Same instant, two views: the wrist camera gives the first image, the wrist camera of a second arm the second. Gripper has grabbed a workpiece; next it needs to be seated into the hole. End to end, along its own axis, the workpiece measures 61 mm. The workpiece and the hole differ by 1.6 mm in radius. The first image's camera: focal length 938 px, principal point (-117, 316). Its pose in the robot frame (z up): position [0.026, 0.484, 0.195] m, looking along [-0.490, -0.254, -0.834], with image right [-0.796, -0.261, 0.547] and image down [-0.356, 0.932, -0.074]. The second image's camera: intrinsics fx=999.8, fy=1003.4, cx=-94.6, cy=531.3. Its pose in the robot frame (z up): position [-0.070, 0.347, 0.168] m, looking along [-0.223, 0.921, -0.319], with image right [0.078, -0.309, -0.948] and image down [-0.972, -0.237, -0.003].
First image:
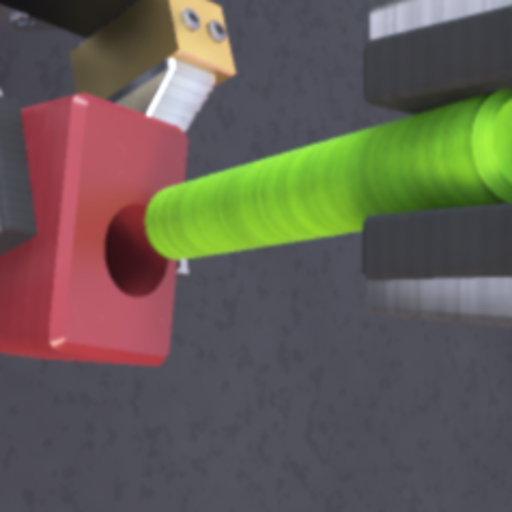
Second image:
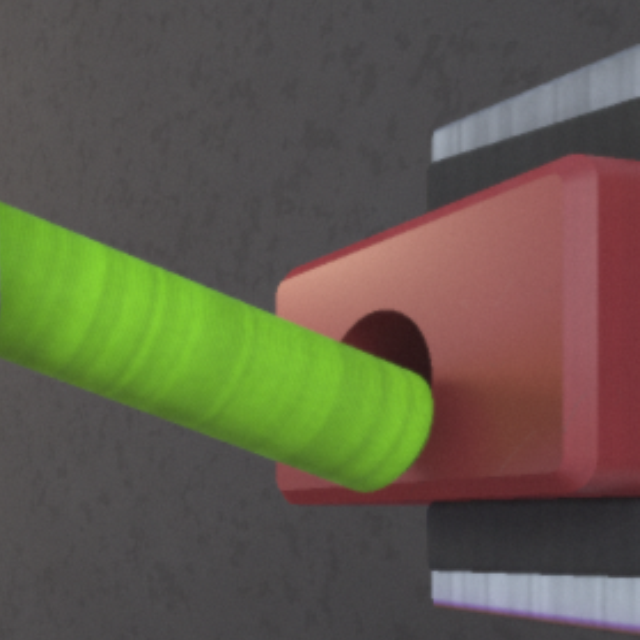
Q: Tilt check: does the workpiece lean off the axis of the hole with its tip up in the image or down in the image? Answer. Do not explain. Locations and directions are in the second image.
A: down
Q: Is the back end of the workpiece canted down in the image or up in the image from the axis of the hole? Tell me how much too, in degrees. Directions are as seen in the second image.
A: up, 17.0°
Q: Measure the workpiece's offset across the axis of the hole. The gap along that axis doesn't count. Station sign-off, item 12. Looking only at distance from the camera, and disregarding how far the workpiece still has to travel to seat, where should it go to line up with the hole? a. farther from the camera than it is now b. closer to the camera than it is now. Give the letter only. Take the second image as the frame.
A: a
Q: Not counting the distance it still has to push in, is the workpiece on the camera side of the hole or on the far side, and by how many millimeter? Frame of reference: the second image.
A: On the camera side, 5.7 mm.
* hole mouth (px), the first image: (137, 250)
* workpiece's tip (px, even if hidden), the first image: (173, 224)
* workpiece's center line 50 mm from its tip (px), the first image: (438, 164)
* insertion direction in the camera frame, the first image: [-0.54, -0.01, 0.84]
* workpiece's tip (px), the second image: (392, 435)
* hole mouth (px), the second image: (375, 387)
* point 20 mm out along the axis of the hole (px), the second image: (189, 379)
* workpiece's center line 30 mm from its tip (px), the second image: (105, 323)
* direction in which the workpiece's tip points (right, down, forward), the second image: [0.93, 0.30, 0.23]
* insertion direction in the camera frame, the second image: [0.97, 0.00, 0.24]
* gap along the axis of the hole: 2.2 mm
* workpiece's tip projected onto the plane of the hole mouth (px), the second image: (412, 436)
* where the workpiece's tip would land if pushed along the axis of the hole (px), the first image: (162, 225)
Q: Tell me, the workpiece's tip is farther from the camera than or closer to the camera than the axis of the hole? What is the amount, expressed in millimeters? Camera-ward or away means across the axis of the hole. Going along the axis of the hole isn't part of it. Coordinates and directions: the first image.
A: farther, 6.2 mm
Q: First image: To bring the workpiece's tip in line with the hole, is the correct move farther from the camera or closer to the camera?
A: closer
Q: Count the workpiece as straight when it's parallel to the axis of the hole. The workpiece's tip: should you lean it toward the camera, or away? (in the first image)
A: toward
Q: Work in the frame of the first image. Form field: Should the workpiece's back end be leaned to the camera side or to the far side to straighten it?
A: The back end should be leaned 16.7° to the far side.
